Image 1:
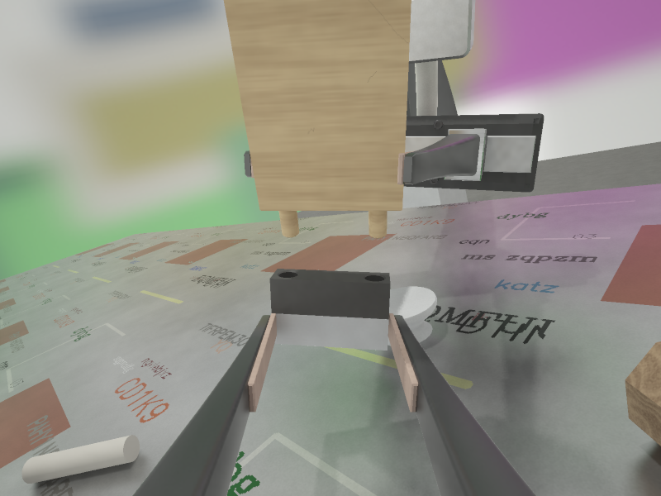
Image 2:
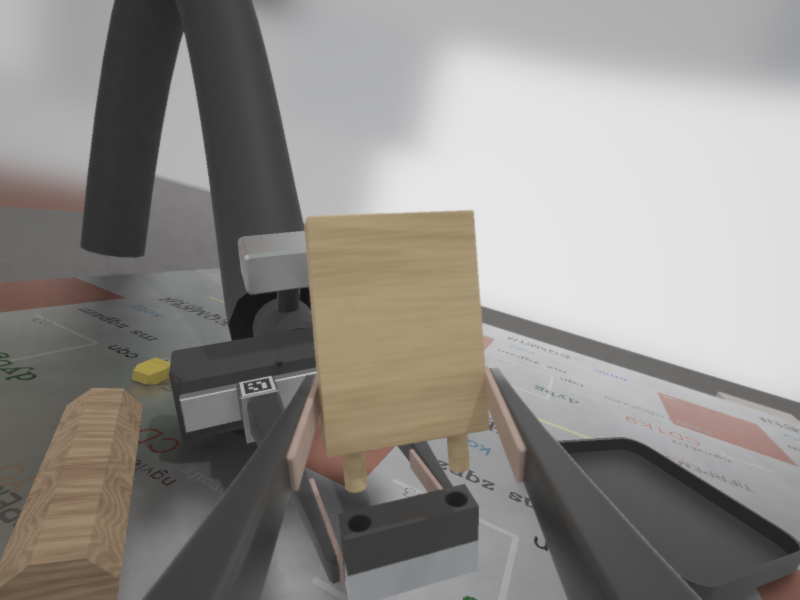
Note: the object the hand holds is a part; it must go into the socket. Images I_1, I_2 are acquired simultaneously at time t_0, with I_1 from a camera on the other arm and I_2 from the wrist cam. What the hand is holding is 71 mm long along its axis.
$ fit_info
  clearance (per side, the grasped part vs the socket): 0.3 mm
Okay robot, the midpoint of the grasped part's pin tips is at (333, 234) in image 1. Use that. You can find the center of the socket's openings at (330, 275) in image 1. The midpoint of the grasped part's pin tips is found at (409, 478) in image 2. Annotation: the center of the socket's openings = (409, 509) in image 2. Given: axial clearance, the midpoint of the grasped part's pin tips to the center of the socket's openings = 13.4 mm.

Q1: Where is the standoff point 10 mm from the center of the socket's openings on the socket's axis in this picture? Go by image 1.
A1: (330, 247)
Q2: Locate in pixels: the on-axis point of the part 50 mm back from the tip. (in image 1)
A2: (323, 70)
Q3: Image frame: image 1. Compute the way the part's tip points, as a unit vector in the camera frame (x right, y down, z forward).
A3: [0.06, 0.85, 0.52]
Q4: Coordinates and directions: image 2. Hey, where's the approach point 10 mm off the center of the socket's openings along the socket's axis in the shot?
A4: (408, 480)
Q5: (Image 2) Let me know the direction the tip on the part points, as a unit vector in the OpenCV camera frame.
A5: [0.08, 1.00, 0.04]
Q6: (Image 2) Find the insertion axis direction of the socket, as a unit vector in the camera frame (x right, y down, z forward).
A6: [0.03, 0.95, 0.30]
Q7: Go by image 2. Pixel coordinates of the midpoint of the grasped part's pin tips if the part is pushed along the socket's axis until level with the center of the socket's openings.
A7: (410, 518)
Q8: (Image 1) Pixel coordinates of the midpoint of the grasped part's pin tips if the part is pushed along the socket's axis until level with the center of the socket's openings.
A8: (333, 272)
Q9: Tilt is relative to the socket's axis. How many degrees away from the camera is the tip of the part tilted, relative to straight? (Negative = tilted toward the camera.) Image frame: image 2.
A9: -15°
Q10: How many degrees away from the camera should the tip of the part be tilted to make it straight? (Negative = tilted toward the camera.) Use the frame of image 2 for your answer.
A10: 15°
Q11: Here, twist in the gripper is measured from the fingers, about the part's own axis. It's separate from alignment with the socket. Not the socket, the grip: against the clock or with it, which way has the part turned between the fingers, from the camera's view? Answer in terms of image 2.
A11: against
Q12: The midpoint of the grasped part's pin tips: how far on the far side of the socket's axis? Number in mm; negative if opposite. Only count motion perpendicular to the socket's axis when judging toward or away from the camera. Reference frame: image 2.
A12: -3
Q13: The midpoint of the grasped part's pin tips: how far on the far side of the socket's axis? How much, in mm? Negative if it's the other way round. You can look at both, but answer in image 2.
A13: -3
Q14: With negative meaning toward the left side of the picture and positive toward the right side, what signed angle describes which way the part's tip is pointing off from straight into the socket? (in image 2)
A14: +3°
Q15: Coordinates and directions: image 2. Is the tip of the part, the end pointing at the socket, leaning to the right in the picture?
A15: Yes
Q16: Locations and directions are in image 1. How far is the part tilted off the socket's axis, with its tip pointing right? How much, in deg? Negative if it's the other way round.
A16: 3
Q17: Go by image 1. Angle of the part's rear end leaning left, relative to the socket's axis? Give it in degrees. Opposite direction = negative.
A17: 3
